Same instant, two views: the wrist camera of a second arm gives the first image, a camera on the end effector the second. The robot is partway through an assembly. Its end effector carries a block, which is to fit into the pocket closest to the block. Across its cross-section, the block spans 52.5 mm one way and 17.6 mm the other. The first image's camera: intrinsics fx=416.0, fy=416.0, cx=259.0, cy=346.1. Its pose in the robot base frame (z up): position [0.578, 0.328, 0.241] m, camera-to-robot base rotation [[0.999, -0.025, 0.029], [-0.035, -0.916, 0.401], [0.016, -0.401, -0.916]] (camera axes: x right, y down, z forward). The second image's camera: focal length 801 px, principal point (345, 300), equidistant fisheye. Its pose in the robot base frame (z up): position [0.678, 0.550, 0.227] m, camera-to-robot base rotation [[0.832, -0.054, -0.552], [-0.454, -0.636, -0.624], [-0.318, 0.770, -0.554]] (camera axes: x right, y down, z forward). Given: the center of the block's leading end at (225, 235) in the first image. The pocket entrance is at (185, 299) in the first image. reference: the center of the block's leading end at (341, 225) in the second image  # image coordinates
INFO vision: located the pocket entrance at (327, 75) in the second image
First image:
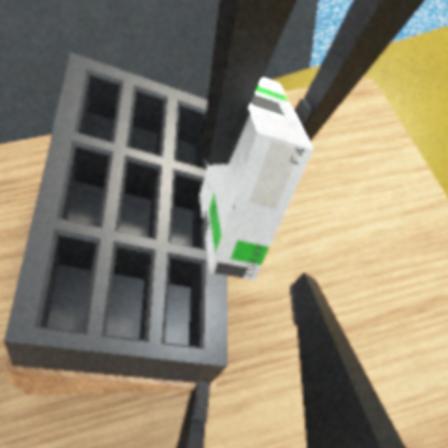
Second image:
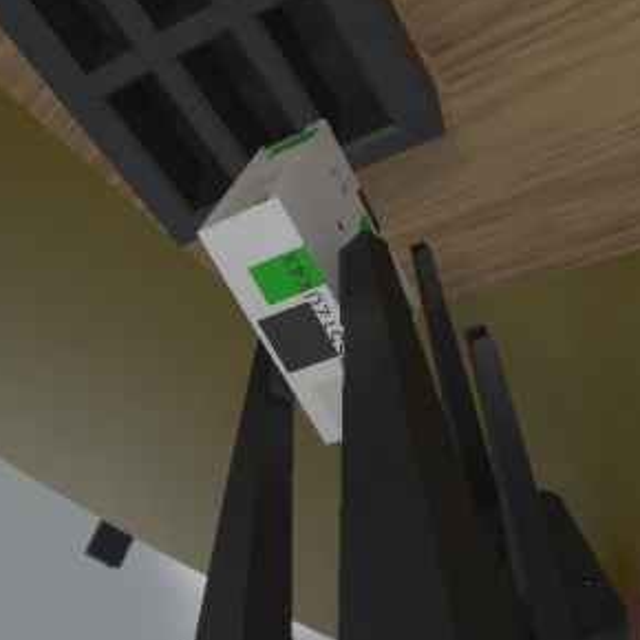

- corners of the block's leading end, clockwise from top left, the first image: (200, 196), (237, 205), (254, 280), (209, 272)
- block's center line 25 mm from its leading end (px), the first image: (244, 179)
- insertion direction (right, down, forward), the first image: [-0.38, 0.38, 0.84]
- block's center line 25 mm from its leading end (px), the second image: (325, 270)
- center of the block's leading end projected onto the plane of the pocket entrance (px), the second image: (340, 91)
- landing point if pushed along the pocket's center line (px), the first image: (186, 310)

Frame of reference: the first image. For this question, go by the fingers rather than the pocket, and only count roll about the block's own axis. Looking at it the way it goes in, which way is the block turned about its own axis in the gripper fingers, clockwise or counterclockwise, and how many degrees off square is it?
25° clockwise

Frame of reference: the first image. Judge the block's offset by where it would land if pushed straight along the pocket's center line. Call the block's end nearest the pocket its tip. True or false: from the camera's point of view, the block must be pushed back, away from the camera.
True

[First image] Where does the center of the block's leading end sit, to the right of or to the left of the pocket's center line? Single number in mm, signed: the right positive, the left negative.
3.2

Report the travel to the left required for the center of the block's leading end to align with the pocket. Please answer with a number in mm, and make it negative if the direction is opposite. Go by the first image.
3.2

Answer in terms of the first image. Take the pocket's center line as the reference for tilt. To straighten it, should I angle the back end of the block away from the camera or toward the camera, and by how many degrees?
Toward the camera, 16 degrees

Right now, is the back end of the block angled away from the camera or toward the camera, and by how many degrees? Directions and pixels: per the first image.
Away from the camera, 16 degrees

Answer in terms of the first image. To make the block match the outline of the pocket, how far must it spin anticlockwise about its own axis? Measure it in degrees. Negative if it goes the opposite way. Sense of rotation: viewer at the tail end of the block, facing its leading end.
-1

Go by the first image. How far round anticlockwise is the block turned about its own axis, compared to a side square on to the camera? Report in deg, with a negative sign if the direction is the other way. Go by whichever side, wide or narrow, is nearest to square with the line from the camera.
17
